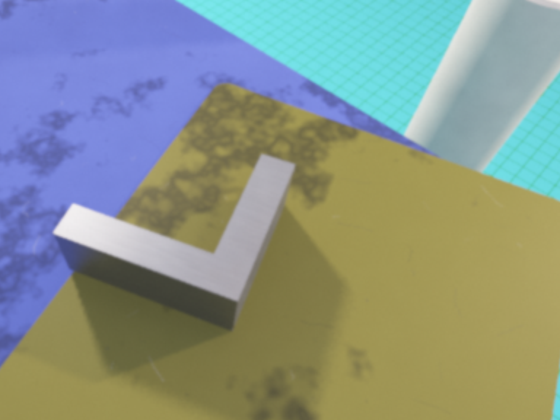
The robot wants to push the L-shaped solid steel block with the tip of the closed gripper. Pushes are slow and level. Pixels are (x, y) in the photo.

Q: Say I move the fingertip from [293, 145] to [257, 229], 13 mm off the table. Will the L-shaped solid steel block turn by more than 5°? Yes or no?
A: Yes
